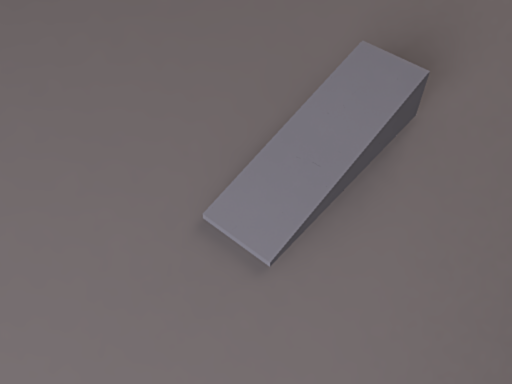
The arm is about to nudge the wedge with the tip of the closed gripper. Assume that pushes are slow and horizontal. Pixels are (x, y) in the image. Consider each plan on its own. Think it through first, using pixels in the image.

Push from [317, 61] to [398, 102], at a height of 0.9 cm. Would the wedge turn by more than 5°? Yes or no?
Center of mass: [339, 130]
Looking along the push, its line passes 3.2 cm left of the center of mass.
Pushing on the left turns it clockwise.
Answer: Yes

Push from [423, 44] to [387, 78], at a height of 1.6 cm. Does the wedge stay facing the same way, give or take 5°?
Center of mass: [339, 130]
The line of the push goes through the center of mass.
That leaves almost no lever to turn it.
Answer: Yes

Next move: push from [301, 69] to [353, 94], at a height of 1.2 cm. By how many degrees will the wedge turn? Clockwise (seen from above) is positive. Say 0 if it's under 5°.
Center of mass: [339, 130]
Looking along the push, its line passes 2.0 cm left of the center of mass.
Pushing on the left turns it clockwise.
Answer: 16

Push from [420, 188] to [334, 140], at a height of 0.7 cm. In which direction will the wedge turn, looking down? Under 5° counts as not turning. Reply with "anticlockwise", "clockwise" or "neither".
Center of mass: [339, 130]
Looking along the push, its line passes 0.5 cm left of the center of mass.
Pushing on the left turns it clockwise.
Answer: clockwise
